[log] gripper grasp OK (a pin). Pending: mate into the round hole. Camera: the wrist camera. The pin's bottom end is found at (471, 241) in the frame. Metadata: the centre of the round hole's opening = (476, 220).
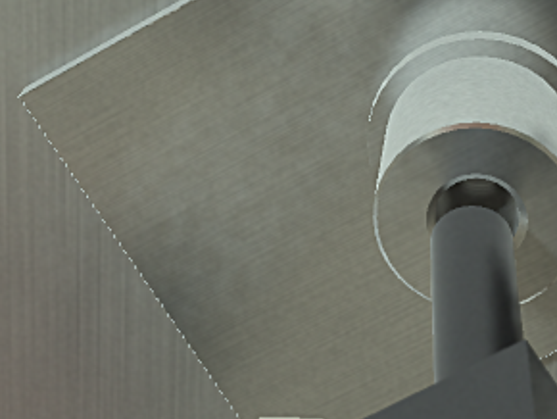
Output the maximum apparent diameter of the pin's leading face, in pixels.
83 px

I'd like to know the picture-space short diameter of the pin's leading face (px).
71 px

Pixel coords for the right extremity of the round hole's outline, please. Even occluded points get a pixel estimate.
(519, 223)

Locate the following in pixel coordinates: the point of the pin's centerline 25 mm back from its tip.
(482, 404)

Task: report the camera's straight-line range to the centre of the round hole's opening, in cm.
17.3 cm

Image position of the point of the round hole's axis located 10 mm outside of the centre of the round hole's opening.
(474, 269)

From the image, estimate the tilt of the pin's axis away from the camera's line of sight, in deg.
32°

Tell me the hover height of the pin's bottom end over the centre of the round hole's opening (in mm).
2.8 mm

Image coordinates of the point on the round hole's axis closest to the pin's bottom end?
(476, 233)

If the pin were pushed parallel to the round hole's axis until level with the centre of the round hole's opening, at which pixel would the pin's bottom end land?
(472, 228)

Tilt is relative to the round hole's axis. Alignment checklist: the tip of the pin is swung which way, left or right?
left

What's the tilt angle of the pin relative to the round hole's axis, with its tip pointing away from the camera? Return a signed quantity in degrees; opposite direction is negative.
-5

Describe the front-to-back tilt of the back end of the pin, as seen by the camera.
Leaning away from the camera

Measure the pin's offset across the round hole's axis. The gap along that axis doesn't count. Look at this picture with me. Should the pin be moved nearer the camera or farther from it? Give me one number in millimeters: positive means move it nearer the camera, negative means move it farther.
+0.9 mm

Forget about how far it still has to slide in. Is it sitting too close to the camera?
No
